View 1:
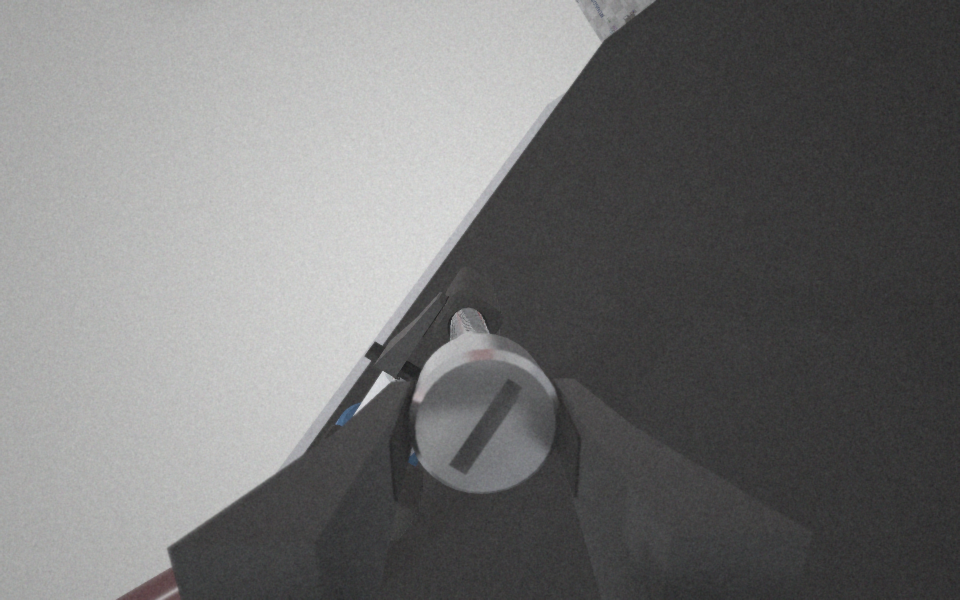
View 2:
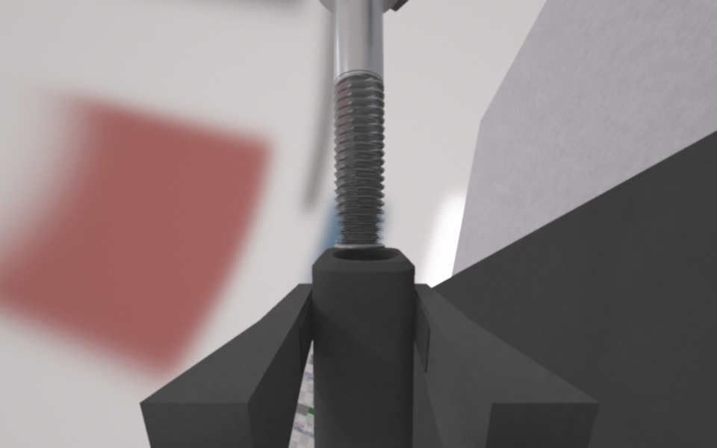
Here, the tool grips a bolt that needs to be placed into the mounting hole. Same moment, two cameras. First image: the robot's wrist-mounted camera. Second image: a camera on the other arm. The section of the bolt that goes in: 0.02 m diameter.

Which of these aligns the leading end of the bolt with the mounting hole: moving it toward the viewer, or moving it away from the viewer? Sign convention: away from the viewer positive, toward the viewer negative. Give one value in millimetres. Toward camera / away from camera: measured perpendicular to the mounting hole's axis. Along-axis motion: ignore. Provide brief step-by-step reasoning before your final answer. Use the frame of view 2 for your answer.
View 2: tip at x=360, y=247, mounting hole at x=365, y=254
View 1: tip at x=467, y=323, mounting hole at x=467, y=327
Let g be the gap along the axis, d the offset away from view 2's camera, and s the offset to the right in view 2
s ≈ -1.9 mm
In view 2 it looks 2.3 mm out along the axis: 0.98 g + 0.18 d = 2.3
In view 1 it looks -2.5 mm out along the axis: 0.3 g - 0.82 d + 0.49 s = -2.5
Solving: g = 1.9 mm, d = 2.6 mm
=> -2.6
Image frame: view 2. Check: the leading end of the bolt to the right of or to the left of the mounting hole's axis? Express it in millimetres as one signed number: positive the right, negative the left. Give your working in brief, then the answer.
Tip at x=360, y=247, mounting hole at x=365, y=254
Gap along the axis ≈ 1.9 mm
Pushed straight in, it lands at x=360, y=252
Its miss has a component of 5.2 px to the left
Scale that way ≈ 2.66 px/mm
Offset = 5.2 / 2.66 = 2.0 mm
=> -2.0
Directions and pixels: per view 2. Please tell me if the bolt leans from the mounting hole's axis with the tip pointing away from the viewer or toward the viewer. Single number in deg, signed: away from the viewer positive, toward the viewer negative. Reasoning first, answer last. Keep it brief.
Tip at x=360, y=247
50 mm back along its center line: x=359, y=119
If it were straight, that would be at x=360, y=113
The difference has a component of 4.9 px away from the viewer
At about 0.92 px/mm, that's 4.9 / 0.92 = 5.3 mm
Its rear end leans asin(5.3 / 50) = 6° that way, so its tip points toward the viewer
=> -6
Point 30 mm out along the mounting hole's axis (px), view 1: x=466, y=345
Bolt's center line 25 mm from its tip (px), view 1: x=469, y=333
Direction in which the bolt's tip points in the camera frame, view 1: [-0.07, -0.14, 0.99]
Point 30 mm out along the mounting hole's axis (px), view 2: x=365, y=172
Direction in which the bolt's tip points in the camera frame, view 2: [0.01, 1.00, -0.04]
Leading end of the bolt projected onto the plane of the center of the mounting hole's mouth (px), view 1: x=467, y=322
